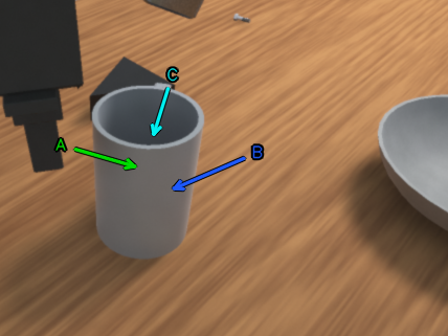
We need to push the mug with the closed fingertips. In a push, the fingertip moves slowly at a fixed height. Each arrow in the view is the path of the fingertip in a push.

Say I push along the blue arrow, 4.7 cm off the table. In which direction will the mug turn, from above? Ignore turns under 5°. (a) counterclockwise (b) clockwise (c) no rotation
b
